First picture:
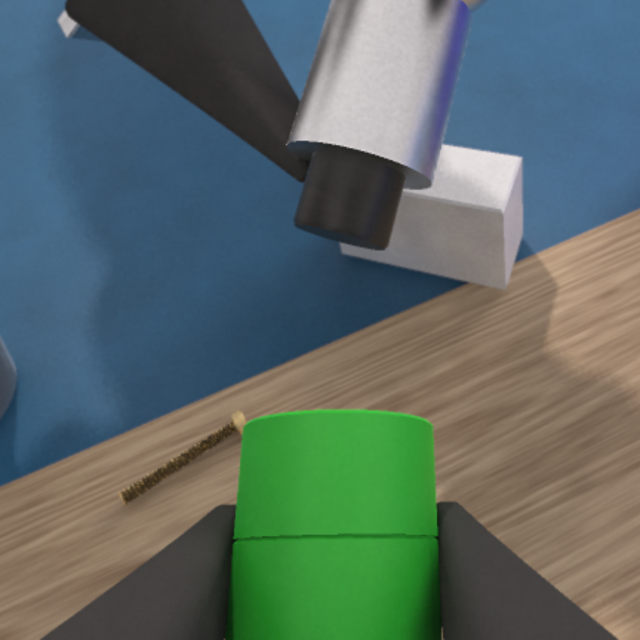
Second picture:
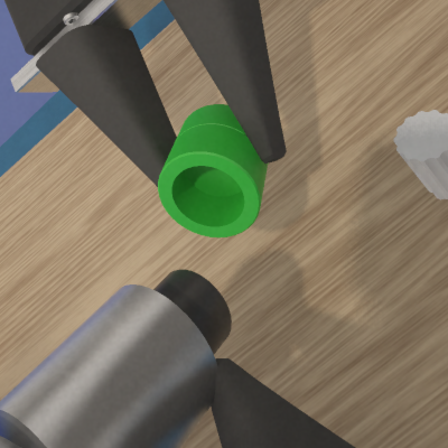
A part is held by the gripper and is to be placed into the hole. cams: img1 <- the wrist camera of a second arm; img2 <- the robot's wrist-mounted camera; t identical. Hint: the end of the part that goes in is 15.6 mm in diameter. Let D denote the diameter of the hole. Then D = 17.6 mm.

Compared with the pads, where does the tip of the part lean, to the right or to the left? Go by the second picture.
right

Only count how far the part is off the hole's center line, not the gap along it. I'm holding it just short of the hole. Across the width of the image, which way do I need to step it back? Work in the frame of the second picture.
To the left.

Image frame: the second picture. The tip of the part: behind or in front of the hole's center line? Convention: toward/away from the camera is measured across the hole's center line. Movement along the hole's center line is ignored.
behind

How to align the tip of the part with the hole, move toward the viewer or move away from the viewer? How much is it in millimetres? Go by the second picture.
2 mm toward

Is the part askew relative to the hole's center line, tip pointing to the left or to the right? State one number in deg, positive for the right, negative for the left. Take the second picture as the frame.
21

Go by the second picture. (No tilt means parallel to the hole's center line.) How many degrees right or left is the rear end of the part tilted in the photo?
21° left.
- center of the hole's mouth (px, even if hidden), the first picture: (339, 426)
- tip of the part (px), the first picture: (339, 237)
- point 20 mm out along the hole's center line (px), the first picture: (342, 279)
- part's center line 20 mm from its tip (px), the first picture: (372, 119)
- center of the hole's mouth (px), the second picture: (207, 196)
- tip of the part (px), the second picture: (198, 303)
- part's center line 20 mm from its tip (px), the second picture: (133, 378)
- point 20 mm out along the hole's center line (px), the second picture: (188, 256)
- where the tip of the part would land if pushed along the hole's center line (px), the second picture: (223, 210)
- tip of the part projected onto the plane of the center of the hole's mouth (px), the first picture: (335, 431)

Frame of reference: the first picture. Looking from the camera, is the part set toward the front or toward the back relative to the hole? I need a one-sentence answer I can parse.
It is set toward the back.

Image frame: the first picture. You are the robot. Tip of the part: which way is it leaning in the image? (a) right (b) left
b

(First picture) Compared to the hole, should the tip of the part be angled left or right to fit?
Right.
